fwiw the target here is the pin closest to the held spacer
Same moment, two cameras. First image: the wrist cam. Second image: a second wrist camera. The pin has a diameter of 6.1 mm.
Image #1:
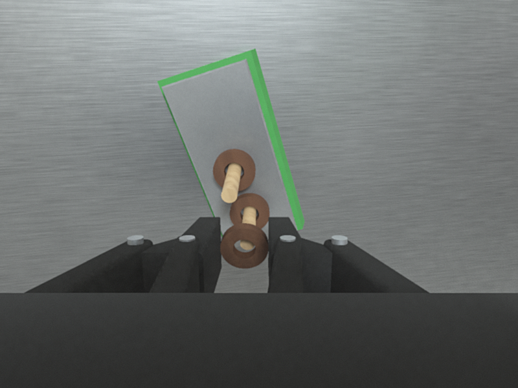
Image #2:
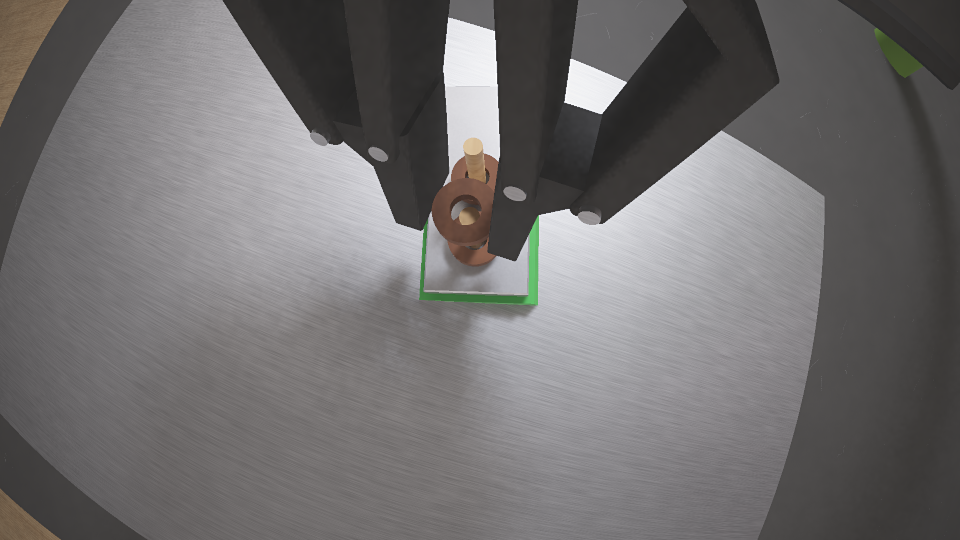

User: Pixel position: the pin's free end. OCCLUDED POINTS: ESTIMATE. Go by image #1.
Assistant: (247, 243)
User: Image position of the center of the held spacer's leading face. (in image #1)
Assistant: (244, 242)
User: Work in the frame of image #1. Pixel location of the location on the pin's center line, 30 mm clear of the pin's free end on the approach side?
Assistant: (243, 294)
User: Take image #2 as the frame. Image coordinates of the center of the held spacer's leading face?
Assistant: (466, 214)
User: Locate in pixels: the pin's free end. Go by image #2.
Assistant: (469, 216)
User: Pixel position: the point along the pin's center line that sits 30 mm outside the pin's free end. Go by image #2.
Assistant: (460, 178)
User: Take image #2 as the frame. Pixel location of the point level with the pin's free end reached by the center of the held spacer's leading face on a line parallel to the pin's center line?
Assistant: (466, 214)
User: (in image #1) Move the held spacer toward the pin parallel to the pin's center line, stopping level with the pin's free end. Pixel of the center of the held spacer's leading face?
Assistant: (244, 242)
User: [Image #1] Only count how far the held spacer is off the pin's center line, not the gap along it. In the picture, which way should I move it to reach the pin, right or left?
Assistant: right
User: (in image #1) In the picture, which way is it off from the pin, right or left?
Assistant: left
